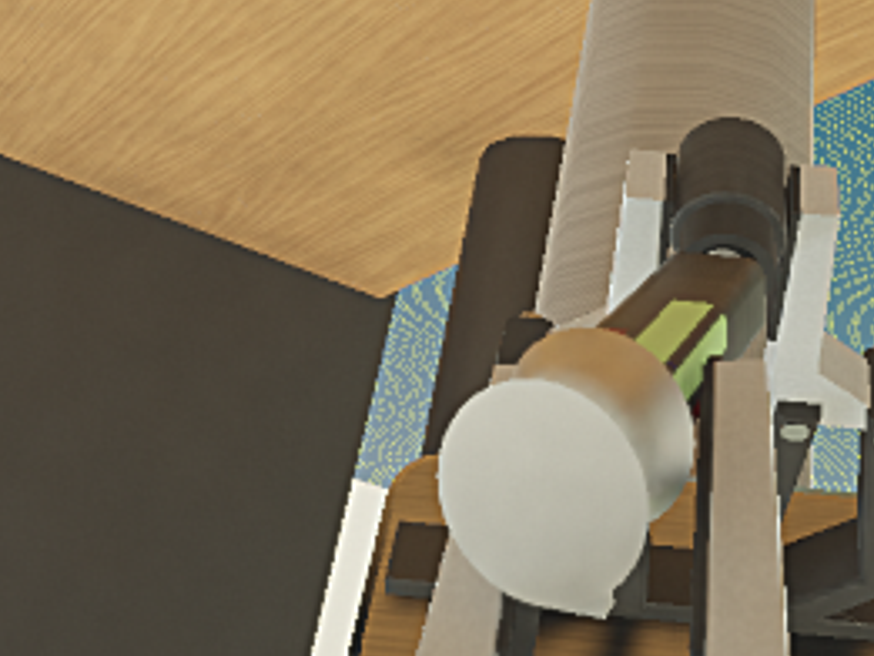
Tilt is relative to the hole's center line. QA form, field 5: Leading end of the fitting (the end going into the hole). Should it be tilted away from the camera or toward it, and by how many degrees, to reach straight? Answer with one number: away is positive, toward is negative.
-25°

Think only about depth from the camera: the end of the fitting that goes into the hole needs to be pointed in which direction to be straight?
Toward the camera

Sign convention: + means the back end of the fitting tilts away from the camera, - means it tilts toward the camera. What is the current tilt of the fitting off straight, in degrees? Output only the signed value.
-25

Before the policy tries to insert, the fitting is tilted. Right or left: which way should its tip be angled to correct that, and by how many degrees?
Left, 14 degrees
